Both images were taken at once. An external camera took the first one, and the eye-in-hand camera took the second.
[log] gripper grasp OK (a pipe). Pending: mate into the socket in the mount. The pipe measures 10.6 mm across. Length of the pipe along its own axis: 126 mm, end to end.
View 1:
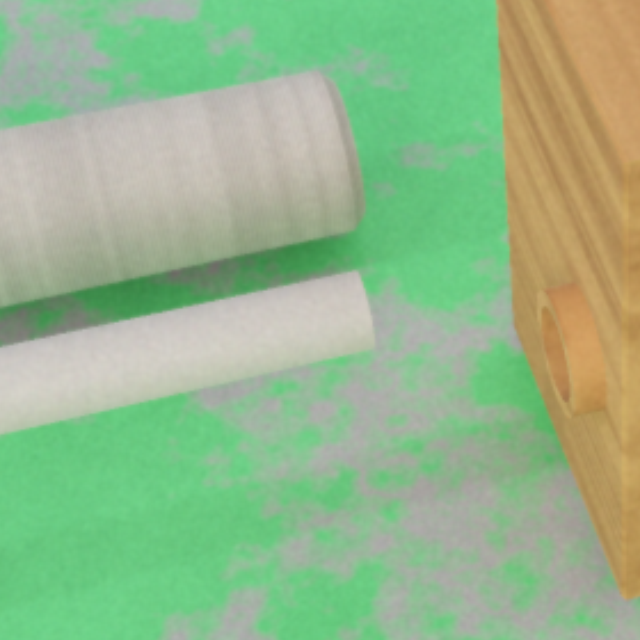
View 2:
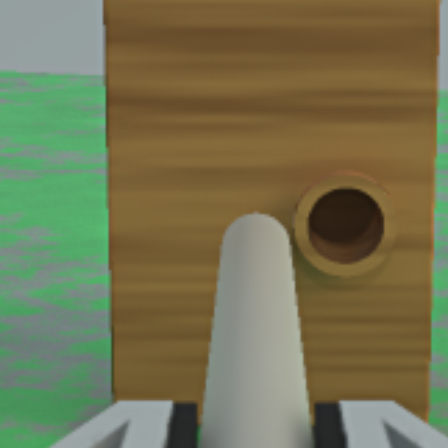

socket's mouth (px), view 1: (555, 354)
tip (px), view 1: (365, 309)
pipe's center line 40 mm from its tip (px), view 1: (44, 381)
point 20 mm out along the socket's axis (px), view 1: (403, 390)
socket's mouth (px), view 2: (345, 226)
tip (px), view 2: (256, 247)
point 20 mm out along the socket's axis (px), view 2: (352, 247)
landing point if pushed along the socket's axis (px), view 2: (256, 223)
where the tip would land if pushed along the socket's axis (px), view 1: (523, 274)
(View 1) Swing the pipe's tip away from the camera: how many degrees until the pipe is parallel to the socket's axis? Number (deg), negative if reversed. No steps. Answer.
0
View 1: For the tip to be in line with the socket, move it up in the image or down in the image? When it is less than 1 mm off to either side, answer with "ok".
down
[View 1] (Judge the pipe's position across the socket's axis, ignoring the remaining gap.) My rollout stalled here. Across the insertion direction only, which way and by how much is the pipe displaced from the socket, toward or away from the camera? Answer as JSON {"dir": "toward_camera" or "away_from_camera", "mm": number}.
{"dir": "away_from_camera", "mm": 10.0}
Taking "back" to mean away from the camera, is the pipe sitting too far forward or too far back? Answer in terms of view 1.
too far back
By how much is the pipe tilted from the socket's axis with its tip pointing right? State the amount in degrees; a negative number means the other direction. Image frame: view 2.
0
